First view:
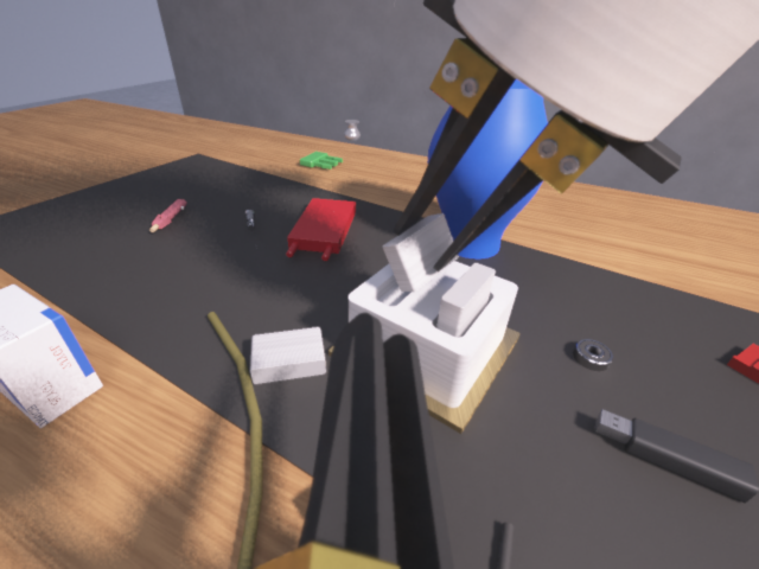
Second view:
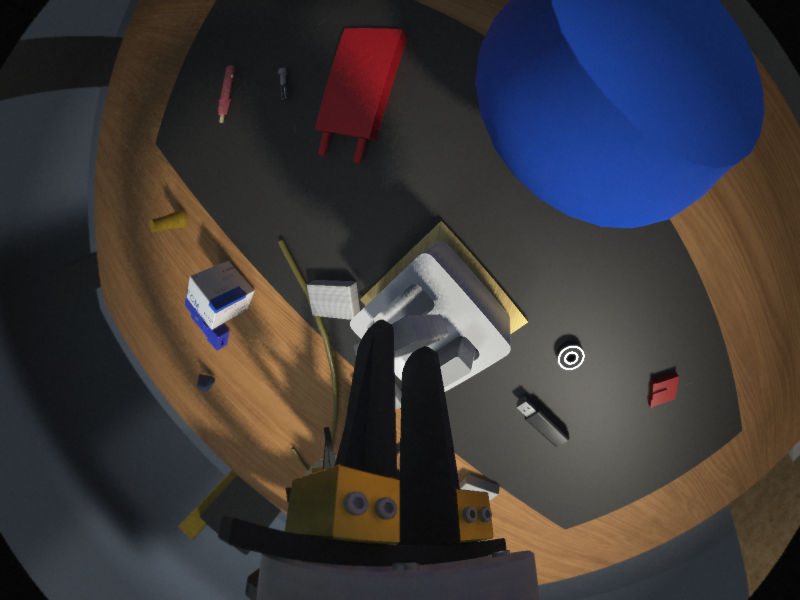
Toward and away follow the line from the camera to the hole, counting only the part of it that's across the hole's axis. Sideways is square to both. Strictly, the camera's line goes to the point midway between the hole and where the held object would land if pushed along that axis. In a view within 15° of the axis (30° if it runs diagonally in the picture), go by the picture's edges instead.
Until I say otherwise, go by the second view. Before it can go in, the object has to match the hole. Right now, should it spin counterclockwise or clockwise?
counterclockwise
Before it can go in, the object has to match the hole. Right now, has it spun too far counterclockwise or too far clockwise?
clockwise
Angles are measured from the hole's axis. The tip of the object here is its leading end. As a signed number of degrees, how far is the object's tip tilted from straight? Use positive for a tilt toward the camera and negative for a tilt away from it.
-6.2°
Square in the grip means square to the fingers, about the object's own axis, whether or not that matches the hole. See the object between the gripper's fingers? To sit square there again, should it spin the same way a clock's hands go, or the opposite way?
It should spin the opposite way to a clock's hands, by 6.7°.
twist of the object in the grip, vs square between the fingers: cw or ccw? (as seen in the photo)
cw
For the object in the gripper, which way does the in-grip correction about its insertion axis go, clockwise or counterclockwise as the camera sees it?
counterclockwise
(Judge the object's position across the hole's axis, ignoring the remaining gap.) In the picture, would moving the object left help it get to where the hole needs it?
Yes
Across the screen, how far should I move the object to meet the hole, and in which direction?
12.8 mm to the left
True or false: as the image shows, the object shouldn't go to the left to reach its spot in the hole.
False
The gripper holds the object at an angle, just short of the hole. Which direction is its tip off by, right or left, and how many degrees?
Right, 28.4 degrees
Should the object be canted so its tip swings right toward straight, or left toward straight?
Left
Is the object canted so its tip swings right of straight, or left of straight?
Right
